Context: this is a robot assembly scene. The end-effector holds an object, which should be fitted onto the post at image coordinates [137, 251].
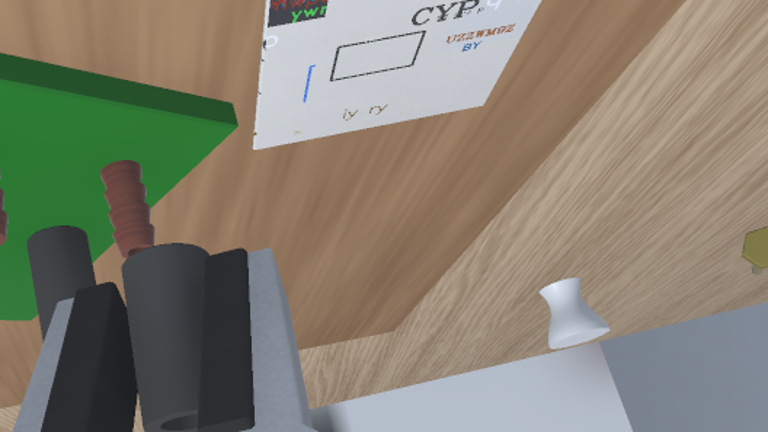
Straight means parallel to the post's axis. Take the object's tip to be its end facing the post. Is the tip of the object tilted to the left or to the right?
The tip is tilted to the right.

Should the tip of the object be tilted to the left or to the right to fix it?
The tip should be tilted to the left.

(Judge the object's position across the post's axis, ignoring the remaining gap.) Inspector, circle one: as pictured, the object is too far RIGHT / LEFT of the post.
Right

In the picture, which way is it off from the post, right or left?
right

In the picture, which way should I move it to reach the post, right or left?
left

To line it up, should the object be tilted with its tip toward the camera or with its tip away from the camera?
Tilt it 2° with its tip toward the camera.

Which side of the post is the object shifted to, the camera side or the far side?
The camera side, 33 mm.
